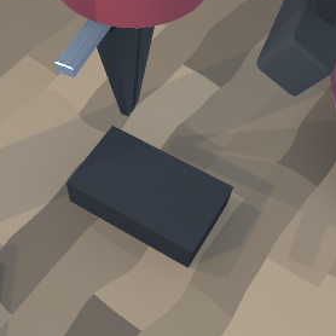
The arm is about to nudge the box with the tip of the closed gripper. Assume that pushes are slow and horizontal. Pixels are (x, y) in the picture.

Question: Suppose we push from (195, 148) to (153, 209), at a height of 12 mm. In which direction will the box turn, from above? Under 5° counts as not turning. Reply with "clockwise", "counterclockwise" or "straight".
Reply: clockwise

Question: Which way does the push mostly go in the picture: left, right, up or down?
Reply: down
